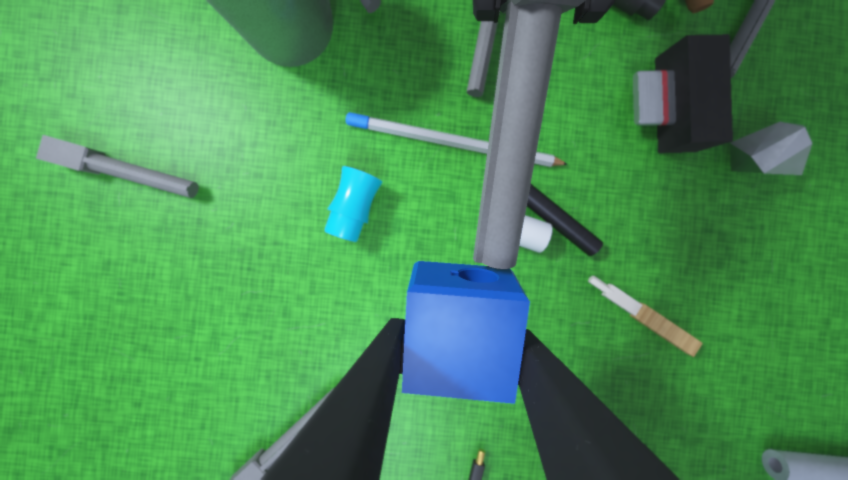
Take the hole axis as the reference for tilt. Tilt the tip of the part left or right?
Right

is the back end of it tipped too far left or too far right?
right

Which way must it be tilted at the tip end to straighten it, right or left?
right

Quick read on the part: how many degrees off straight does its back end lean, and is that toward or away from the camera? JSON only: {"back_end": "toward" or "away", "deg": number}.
{"back_end": "toward", "deg": 5}

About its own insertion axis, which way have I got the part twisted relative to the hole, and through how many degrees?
Counterclockwise, through 11 degrees.

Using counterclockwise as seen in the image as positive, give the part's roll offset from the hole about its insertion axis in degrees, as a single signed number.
11

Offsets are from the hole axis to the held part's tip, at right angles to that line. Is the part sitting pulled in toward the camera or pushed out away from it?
Pushed out away from the camera, 5.2 mm.

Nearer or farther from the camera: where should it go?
nearer

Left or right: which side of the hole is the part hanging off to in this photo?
right

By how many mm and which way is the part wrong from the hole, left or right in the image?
4.5 mm right
